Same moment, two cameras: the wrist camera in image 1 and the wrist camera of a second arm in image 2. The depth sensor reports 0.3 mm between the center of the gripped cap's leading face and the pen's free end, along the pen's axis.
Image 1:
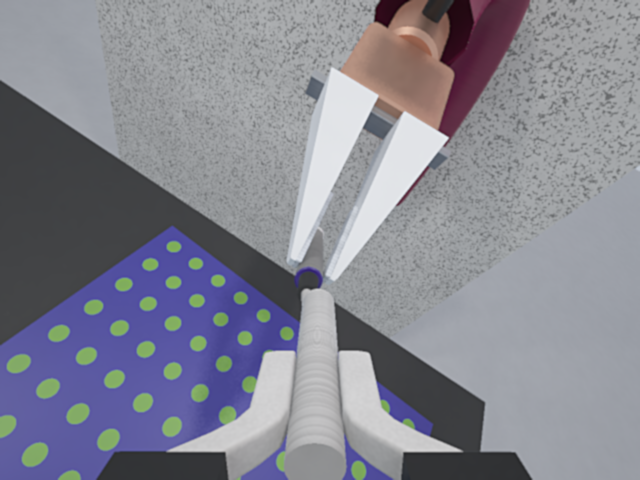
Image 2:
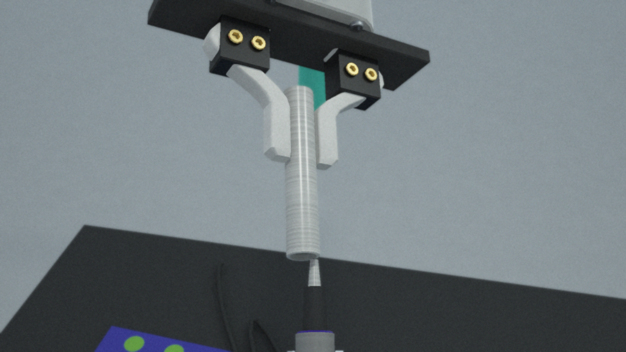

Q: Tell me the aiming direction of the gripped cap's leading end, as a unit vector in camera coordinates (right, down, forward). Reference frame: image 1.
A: [0.01, -0.29, 0.96]

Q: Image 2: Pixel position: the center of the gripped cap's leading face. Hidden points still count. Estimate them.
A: (303, 256)

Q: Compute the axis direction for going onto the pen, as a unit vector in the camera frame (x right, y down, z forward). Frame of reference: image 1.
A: [0.02, -0.25, 0.97]

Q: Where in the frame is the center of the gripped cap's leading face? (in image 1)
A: (318, 302)

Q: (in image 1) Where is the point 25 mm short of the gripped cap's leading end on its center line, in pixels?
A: (317, 348)

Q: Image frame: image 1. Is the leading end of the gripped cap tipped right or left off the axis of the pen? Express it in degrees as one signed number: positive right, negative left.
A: -1

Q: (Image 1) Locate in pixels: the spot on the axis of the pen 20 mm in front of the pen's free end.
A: (301, 337)

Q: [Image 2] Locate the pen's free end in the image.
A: (314, 259)

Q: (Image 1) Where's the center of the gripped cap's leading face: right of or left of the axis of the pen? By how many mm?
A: 4.2 mm right

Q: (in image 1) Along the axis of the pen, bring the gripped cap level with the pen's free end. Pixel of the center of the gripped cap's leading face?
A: (318, 302)

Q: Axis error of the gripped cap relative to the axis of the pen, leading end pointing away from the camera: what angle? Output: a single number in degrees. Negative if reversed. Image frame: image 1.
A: -2

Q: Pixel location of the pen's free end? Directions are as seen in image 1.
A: (305, 304)

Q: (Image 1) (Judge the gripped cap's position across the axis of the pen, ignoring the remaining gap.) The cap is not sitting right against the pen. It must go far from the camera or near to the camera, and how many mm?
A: Far from the camera, by 1.4 mm.

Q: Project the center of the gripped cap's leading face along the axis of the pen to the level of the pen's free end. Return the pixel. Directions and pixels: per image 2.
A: (303, 257)

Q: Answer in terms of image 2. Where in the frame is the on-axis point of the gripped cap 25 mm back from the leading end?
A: (300, 181)

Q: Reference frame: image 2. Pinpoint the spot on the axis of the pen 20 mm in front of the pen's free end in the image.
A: (313, 198)

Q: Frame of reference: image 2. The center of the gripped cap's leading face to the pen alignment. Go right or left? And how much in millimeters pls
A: 3.3 mm right

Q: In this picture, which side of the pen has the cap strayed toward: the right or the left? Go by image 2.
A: It has strayed toward the left.

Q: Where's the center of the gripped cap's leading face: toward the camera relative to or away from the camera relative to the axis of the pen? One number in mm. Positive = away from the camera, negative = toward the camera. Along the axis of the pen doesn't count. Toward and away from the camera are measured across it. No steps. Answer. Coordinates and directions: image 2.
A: -2.9

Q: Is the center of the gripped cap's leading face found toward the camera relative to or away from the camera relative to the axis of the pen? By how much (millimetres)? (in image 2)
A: 2.9 mm toward
